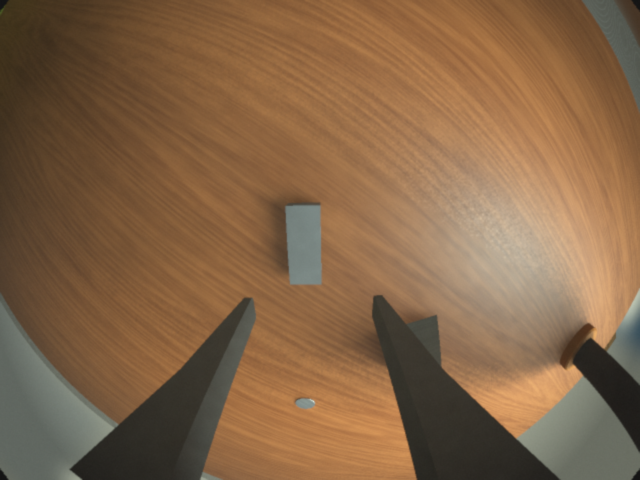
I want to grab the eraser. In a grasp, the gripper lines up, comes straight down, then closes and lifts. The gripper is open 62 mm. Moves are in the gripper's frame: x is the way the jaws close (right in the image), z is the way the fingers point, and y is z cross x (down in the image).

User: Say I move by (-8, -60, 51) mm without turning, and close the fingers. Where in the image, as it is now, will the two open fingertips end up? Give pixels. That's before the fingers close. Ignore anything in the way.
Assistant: (252, 184) and (347, 180)

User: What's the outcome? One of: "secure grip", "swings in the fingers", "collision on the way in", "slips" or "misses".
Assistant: misses
